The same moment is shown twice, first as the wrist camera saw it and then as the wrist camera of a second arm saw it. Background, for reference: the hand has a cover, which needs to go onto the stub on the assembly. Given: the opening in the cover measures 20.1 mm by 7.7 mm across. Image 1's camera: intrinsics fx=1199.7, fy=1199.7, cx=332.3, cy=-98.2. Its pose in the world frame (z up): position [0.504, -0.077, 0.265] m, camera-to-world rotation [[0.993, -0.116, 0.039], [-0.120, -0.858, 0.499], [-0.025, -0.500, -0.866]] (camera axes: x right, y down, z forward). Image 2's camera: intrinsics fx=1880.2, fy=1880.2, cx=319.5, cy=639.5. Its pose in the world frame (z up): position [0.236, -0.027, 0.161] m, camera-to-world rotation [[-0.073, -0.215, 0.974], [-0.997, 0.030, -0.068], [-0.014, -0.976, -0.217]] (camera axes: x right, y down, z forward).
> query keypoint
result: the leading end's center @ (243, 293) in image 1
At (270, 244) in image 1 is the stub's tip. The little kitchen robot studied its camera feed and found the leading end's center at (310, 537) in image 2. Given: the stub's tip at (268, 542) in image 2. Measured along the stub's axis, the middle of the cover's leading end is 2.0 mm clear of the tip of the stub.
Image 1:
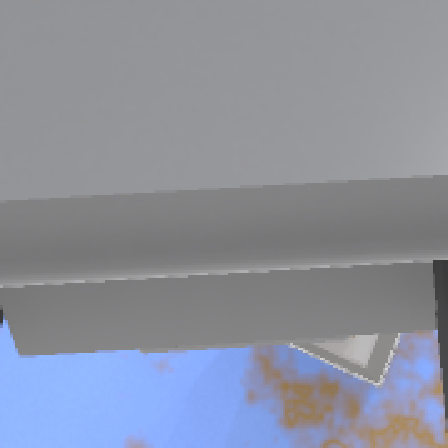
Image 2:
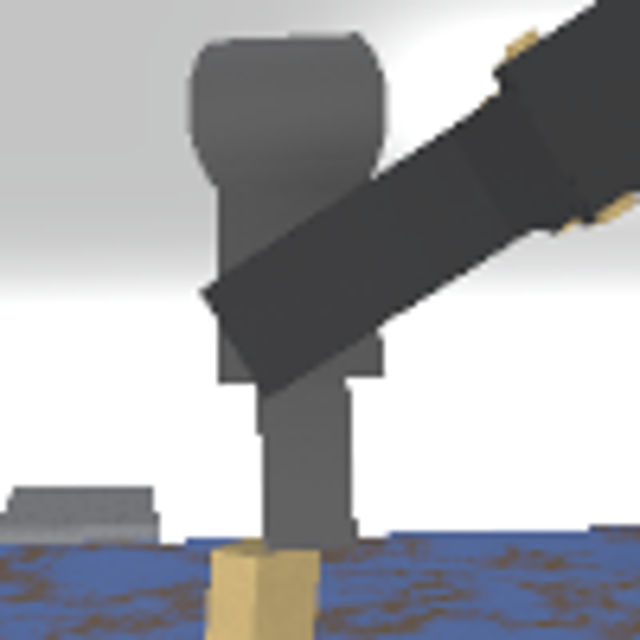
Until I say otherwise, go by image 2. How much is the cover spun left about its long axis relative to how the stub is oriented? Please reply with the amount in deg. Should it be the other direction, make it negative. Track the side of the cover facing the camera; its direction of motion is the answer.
-27
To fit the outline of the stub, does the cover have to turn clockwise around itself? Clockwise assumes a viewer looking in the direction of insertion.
yes
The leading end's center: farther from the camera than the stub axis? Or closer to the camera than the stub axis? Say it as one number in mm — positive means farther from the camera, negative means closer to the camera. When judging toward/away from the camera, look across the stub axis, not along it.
-3
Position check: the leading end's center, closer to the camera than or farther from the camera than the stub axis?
closer
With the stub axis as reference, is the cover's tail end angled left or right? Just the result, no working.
left
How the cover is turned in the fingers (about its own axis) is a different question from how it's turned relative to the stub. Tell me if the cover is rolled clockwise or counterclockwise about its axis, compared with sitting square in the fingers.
counterclockwise
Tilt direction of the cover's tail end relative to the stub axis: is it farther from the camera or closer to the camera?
farther
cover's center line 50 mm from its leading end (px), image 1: (205, 140)
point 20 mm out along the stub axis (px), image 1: (248, 217)
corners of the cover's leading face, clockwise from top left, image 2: (266, 528), (352, 523), (358, 547), (264, 552)
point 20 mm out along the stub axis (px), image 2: (280, 401)
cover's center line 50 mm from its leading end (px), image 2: (290, 168)
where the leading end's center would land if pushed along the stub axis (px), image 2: (309, 551)
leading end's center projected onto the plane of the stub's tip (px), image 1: (245, 295)
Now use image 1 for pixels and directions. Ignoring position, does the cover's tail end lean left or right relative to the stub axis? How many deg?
right, 4 deg
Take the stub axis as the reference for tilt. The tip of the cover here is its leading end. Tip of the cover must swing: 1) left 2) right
2
